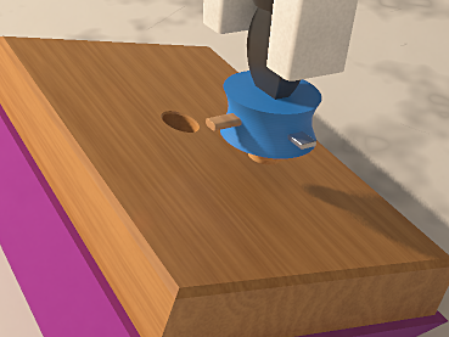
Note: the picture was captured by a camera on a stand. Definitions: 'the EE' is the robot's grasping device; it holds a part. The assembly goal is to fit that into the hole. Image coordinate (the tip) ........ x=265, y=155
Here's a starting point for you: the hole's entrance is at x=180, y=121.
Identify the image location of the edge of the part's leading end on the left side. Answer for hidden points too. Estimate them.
x=248, y=152

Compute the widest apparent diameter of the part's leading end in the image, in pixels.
34 px

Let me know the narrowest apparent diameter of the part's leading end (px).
17 px

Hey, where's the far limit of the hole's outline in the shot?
x=183, y=114

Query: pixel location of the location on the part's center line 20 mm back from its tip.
x=273, y=78

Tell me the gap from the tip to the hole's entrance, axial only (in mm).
4.4 mm

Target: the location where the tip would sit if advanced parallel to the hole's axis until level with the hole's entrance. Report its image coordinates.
x=259, y=171

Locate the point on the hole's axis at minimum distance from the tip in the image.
x=185, y=106

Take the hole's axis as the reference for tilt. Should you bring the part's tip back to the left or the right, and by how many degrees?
The left, 12.3°

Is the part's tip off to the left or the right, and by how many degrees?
The right, 12.3°

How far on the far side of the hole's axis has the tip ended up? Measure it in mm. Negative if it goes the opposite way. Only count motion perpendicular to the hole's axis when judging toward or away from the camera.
-9.6

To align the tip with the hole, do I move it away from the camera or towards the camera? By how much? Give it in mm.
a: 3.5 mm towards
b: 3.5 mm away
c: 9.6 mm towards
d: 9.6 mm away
d
